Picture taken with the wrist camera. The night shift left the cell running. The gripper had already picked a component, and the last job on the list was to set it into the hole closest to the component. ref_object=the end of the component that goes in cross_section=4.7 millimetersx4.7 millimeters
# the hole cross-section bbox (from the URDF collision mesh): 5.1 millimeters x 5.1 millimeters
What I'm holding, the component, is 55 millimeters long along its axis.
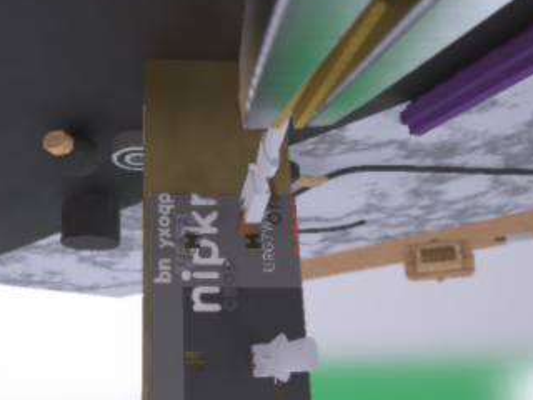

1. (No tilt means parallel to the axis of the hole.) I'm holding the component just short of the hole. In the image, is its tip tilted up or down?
Down
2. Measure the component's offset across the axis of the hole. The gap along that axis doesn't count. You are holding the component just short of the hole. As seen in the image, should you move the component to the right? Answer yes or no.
Yes
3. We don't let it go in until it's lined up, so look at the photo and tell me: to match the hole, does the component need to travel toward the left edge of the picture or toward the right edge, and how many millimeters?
Toward the right edge, 5.3 mm
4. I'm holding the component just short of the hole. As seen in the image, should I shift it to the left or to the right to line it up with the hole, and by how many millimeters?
To the right, 5.3 mm
